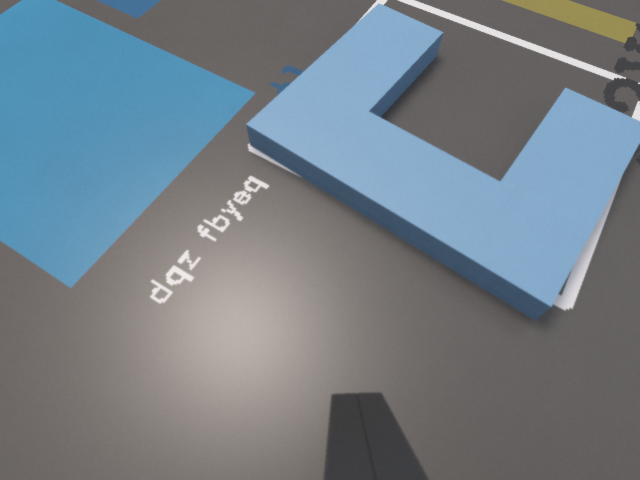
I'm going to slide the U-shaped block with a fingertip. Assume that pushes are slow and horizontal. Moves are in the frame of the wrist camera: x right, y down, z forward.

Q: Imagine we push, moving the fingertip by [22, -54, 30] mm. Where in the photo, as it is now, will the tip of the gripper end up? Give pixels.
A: [419, 192]

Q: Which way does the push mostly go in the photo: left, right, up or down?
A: up

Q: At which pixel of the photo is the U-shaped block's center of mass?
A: [435, 146]

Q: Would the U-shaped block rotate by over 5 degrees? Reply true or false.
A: false

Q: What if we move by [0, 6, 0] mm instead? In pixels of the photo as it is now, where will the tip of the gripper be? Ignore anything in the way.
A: [356, 422]

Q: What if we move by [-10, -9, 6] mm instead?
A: [316, 357]

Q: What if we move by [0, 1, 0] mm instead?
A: [356, 403]
